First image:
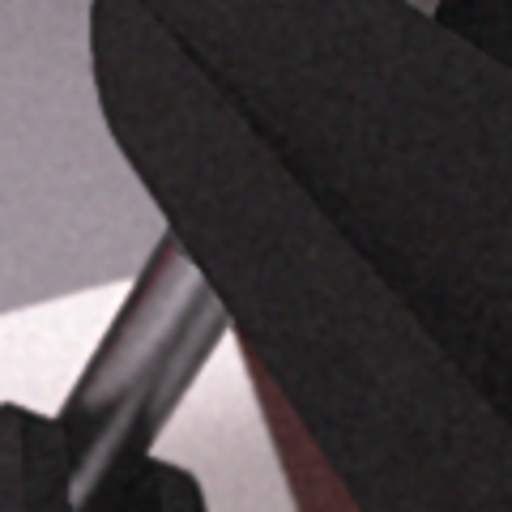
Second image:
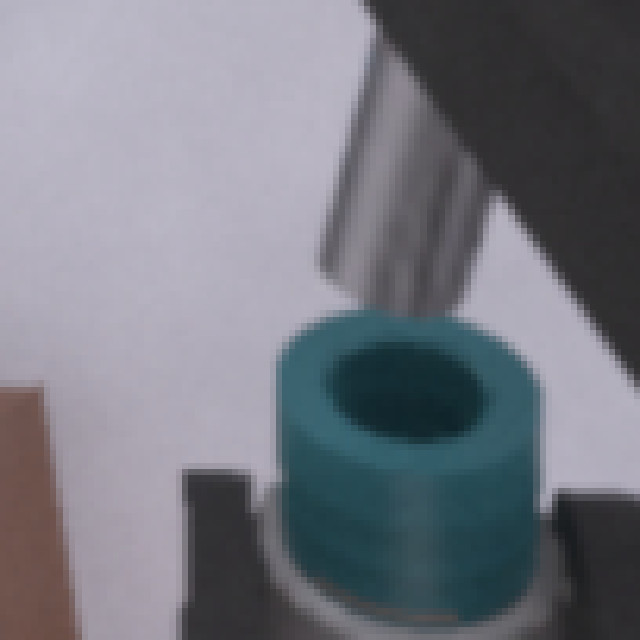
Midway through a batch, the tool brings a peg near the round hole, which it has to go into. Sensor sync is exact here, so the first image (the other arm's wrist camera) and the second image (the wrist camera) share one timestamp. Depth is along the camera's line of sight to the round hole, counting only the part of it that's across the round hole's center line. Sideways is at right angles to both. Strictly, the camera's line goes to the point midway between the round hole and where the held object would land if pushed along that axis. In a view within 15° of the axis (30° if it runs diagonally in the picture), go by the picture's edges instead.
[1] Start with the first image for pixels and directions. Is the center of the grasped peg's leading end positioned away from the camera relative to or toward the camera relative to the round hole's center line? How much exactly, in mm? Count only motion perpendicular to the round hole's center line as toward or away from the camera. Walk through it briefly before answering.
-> The first image: tip at [214, 250], round hole at [236, 191]
The second image: tip at [391, 273], round hole at [406, 386]
Let g be the gap along the axis, d the offset away from the first image's camera, and s the offset to the right in the first image
s ≈ -0.3 mm
In the first image it looks 5.2 mm out along the axis: 0.86 g - 0.51 d = 5.2
In the second image it looks 6.2 mm out along the axis: 0.75 g + 0.52 d - 0.41 s = 6.2
Solving: g = 7.0 mm, d = 1.6 mm
Answer: Away, 1.6 mm
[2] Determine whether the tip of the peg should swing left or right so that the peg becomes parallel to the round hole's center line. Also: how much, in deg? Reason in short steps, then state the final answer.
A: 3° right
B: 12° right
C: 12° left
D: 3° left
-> Tip at [214, 250]
20 mm back along its center line: [109, 419]
If it were straight, that would be at [160, 431]
The difference has a component of 51.3 px left
At about 12.66 px/mm, that's 51.3 / 12.66 = 4.1 mm
Its rear end leans asin(4.1 / 20) = 12° that way, so its tip points right
Answer: C
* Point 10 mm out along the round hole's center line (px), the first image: [206, 291]
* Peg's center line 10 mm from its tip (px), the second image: [431, 128]
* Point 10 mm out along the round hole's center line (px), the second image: [406, 248]
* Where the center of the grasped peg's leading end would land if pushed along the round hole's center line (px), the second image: [391, 368]
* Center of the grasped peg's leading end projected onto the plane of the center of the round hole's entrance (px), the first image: [235, 180]
